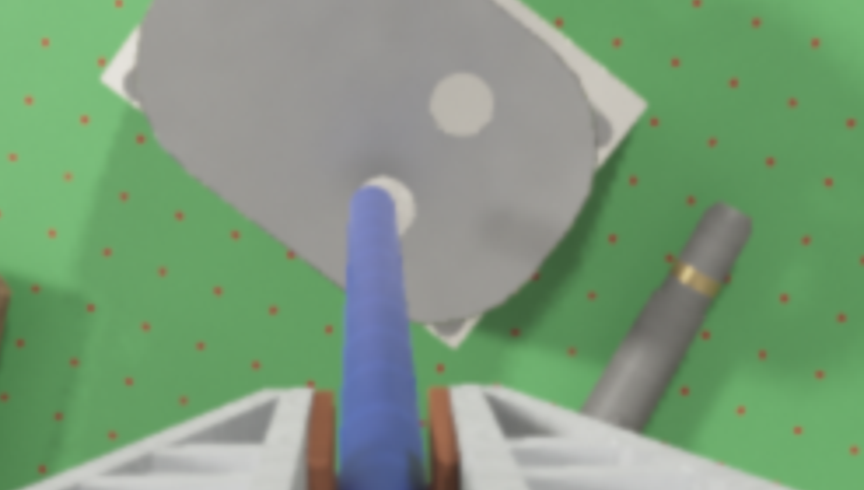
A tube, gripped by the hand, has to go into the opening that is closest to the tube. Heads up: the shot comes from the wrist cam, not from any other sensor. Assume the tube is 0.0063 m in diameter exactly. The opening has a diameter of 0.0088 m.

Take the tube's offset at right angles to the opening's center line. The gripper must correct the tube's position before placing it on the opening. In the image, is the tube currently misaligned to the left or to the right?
To the left
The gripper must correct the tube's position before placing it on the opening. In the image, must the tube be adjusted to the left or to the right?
To the right
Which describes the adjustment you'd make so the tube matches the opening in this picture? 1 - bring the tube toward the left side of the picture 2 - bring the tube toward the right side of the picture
2
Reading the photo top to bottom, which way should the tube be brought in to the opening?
Toward the bottom
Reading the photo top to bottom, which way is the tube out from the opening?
Toward the top
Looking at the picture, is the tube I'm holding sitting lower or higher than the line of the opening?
higher
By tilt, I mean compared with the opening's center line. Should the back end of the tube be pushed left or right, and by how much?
Left, 2°
